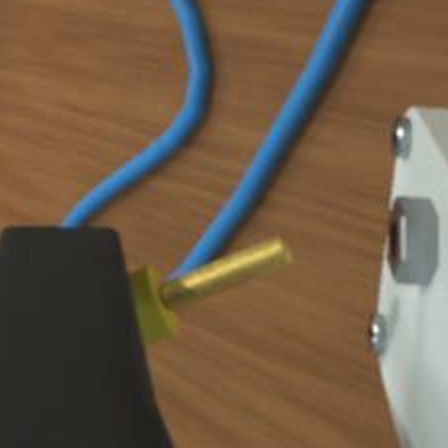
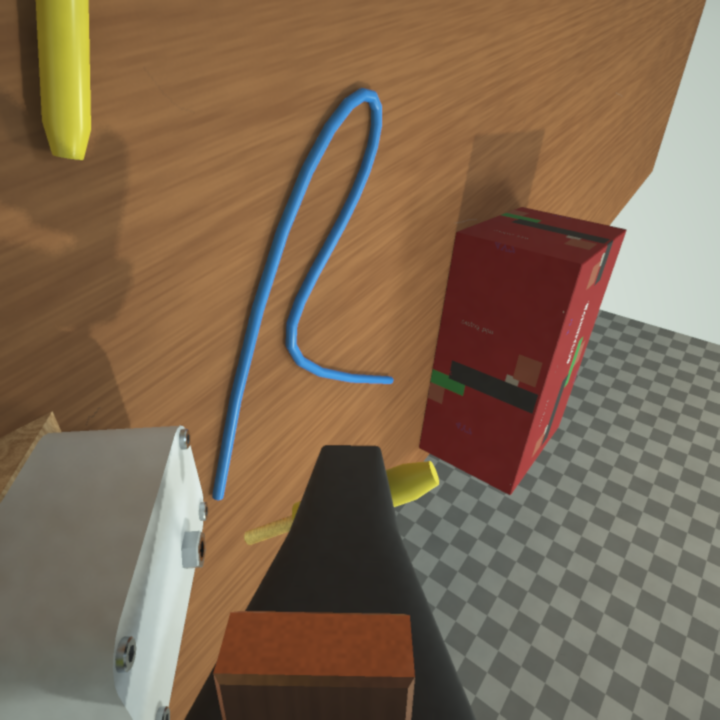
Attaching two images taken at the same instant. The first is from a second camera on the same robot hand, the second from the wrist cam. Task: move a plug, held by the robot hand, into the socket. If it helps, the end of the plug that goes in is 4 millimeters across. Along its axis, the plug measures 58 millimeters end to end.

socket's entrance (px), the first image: (393, 239)
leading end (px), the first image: (288, 248)
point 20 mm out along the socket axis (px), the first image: (235, 227)
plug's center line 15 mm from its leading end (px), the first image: (183, 290)
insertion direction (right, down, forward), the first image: [0.99, 0.05, -0.11]
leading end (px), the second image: (246, 538)
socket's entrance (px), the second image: (201, 549)
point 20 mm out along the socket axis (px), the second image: (272, 543)
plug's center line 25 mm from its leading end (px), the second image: (322, 511)
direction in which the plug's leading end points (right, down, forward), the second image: [-0.89, 0.38, 0.24]
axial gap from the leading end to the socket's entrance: 13.0 mm
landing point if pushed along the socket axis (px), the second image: (200, 542)
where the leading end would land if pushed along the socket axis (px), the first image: (390, 256)
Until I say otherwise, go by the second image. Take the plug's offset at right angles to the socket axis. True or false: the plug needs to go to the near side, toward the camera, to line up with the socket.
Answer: False
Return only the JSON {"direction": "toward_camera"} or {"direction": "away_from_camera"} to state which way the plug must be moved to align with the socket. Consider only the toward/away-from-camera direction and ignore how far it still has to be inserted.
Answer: {"direction": "away_from_camera"}
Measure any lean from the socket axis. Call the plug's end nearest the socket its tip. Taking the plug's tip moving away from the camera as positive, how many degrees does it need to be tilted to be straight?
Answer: -24.8°
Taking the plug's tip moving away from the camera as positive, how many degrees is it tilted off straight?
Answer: 24.8°
